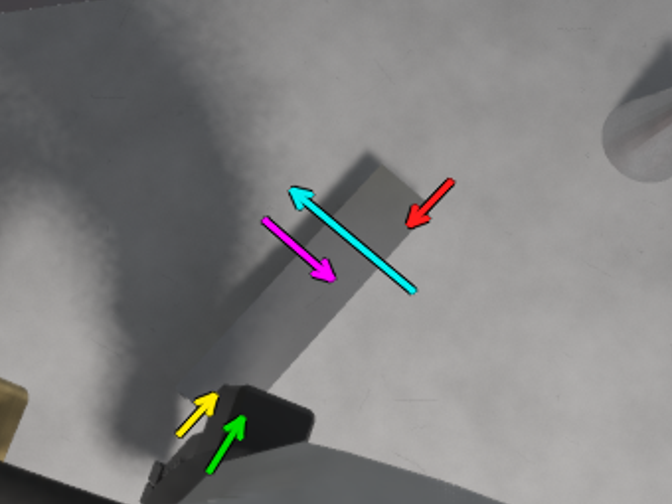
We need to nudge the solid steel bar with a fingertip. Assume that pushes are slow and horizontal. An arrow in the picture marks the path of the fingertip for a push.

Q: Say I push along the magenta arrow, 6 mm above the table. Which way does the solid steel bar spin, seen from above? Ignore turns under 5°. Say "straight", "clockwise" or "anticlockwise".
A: clockwise
